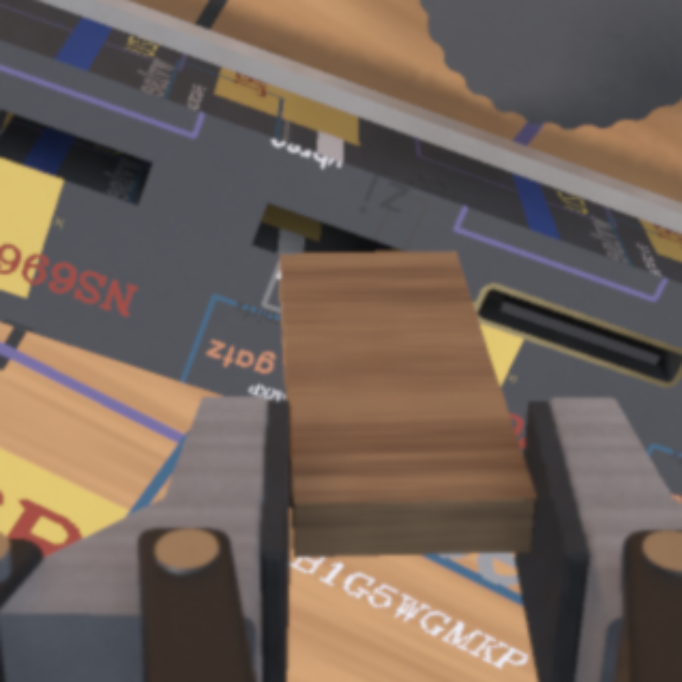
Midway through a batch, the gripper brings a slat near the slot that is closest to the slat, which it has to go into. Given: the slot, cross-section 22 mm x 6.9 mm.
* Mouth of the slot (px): (332, 249)
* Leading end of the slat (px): (367, 273)
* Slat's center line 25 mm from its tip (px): (386, 377)
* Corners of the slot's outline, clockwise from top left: (267, 202), (413, 253), (395, 295), (251, 245)
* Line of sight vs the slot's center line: 23°
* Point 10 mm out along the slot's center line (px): (332, 278)
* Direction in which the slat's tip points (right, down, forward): [-0.05, -0.43, 0.90]
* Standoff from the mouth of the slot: 32 mm
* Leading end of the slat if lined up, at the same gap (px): (331, 352)
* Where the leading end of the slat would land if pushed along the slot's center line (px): (363, 179)
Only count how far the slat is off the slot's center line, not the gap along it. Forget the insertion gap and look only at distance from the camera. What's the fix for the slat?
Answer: Move it away from the camera.
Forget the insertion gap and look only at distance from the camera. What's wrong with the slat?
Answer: Too close to the camera.
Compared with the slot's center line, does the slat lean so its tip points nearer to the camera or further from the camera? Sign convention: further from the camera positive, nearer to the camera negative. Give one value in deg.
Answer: -1
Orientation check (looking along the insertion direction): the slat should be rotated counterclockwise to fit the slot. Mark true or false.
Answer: False
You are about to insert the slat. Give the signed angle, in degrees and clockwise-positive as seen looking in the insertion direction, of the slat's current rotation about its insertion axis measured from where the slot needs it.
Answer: -20°
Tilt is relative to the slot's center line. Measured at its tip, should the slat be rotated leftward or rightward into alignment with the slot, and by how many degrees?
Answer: Rightward, 3°
